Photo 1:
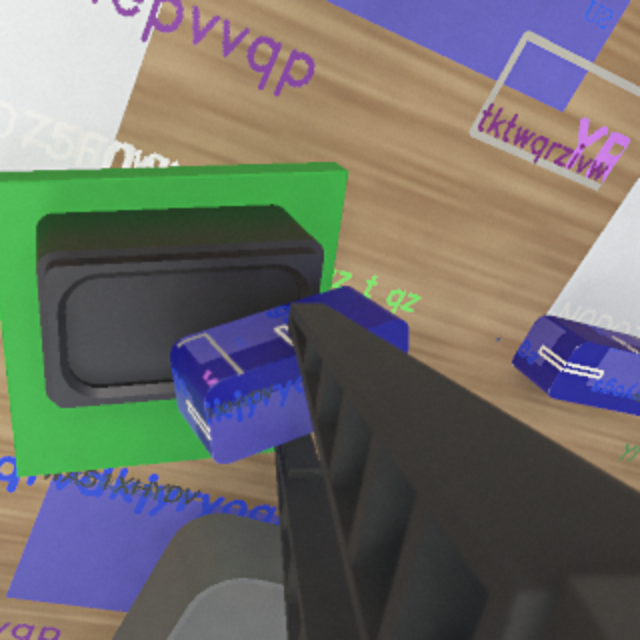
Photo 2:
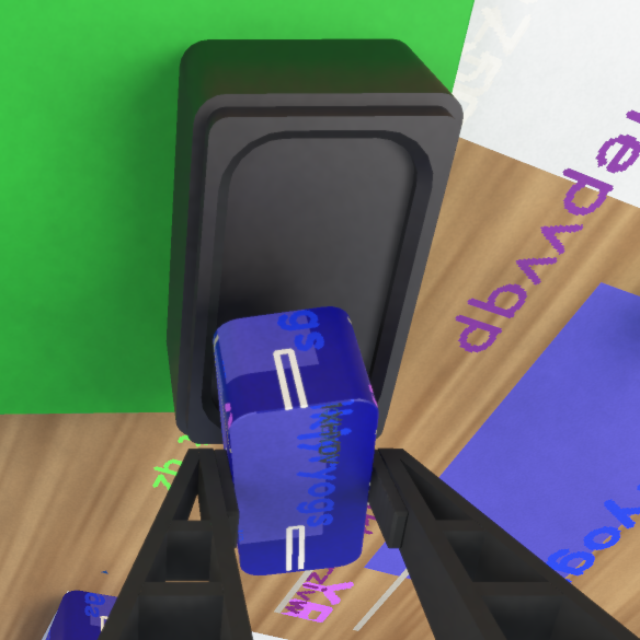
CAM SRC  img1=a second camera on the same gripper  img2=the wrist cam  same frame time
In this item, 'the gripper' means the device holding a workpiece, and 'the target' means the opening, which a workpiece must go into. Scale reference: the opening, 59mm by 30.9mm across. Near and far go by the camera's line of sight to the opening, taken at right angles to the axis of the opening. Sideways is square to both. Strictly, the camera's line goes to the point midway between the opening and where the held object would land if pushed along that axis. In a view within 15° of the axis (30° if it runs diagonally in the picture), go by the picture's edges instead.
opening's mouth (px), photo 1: (186, 333)
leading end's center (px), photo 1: (268, 350)
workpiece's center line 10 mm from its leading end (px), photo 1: (289, 369)
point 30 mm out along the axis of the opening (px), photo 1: (215, 401)
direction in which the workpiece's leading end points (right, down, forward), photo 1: [-0.35, -0.42, 0.84]
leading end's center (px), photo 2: (281, 408)
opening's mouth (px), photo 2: (306, 302)
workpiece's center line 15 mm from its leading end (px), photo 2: (296, 474)
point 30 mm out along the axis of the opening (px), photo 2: (345, 409)
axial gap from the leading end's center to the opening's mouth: 0.0061 m
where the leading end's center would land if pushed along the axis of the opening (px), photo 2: (276, 388)
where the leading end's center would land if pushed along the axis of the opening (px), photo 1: (261, 338)
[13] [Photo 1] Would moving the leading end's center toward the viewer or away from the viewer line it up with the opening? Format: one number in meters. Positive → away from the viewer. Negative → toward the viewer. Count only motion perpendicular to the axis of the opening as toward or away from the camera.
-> -0.0117
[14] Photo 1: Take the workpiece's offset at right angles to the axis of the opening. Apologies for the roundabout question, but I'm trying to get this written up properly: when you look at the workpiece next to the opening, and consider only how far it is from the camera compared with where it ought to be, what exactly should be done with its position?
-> Move it closer to the camera
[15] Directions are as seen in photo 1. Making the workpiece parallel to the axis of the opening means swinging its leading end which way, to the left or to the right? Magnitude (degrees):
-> 10.3° right
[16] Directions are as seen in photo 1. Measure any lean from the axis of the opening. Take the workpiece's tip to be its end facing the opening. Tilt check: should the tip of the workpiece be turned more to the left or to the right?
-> right
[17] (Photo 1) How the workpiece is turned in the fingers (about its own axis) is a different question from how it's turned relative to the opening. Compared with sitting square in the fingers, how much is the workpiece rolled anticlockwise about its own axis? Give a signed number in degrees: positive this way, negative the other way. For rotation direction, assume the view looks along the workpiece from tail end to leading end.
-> +8.8
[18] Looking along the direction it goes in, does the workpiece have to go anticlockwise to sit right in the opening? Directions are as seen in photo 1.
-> No
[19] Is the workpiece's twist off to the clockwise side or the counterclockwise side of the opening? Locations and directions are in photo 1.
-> counterclockwise
